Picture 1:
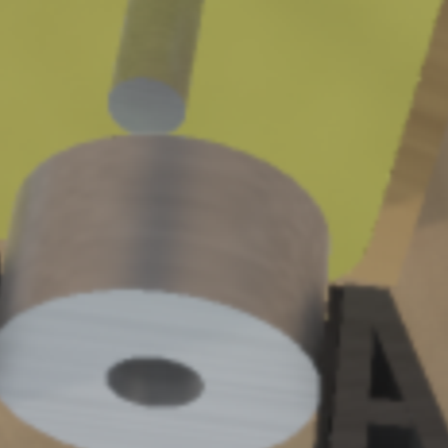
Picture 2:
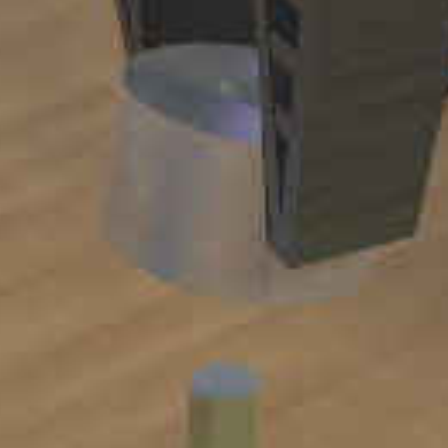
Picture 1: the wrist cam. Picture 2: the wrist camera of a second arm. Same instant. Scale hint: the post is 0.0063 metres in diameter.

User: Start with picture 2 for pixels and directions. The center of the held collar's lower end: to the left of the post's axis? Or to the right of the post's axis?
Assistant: Right
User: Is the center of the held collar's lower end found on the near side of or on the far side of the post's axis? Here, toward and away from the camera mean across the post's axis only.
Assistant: Far side
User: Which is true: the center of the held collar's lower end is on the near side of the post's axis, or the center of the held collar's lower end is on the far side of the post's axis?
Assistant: Far side
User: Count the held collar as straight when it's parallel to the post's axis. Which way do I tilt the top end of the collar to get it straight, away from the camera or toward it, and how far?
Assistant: Toward the camera, 5 degrees
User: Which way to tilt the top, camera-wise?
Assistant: Toward the camera.
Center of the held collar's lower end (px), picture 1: (173, 229)
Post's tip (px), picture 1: (146, 107)
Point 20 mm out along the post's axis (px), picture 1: (114, 283)
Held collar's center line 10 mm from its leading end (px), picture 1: (160, 336)
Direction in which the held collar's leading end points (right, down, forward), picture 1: [0.00, -0.84, 0.54]
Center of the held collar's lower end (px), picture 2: (234, 246)
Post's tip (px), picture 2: (223, 381)
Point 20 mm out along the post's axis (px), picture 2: (227, 177)
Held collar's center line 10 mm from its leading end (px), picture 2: (254, 140)
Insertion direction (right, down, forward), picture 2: [0.00, 0.85, 0.53]
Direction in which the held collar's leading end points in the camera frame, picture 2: [-0.16, 0.88, 0.46]
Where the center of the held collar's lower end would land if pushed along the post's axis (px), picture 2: (232, 358)
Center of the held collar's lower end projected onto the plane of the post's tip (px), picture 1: (188, 133)
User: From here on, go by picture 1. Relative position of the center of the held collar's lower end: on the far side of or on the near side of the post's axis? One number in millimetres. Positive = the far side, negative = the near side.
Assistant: 2
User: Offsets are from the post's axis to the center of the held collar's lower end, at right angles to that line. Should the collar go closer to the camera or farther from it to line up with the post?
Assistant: Closer
